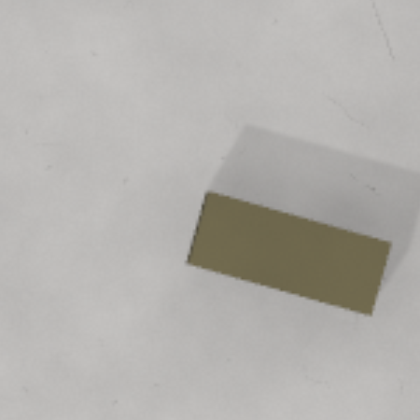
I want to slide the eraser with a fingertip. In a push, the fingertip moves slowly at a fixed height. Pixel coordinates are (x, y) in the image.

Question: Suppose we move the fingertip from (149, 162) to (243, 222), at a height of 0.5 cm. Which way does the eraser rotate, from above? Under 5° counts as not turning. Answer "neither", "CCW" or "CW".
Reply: neither
